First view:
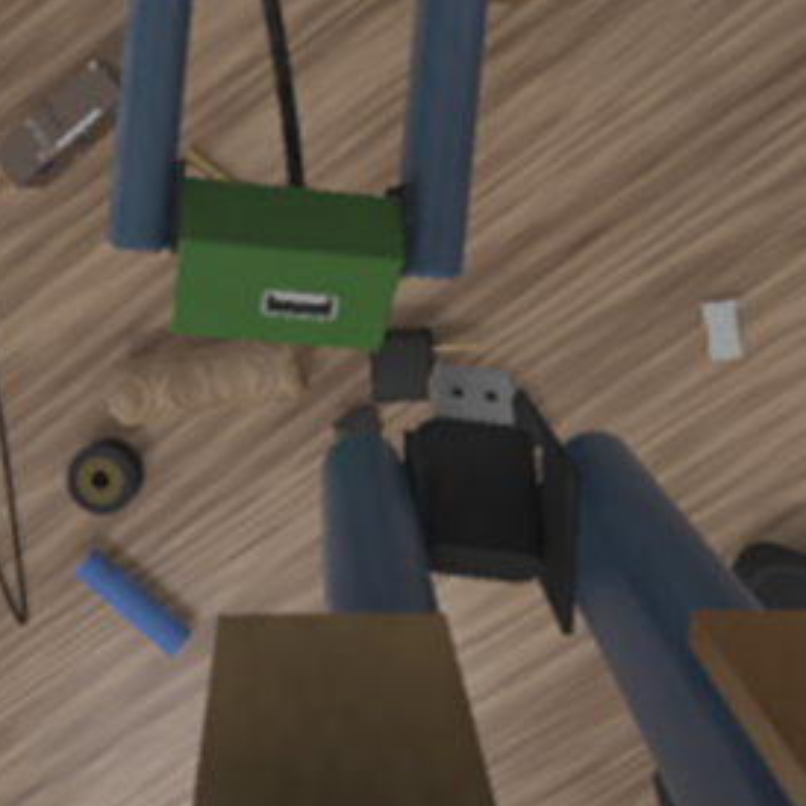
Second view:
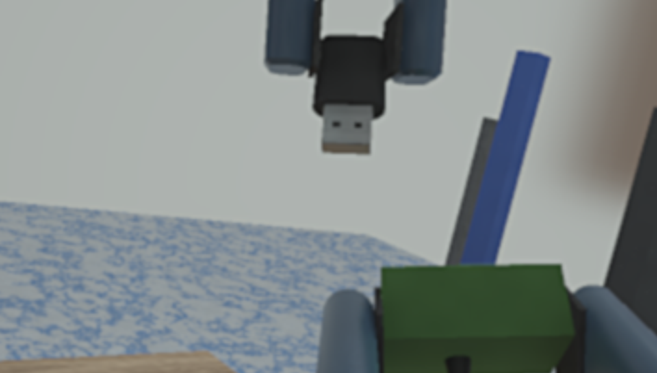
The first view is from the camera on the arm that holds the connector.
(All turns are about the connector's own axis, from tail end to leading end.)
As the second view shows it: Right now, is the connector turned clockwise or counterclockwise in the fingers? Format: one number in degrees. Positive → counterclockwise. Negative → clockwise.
7.6
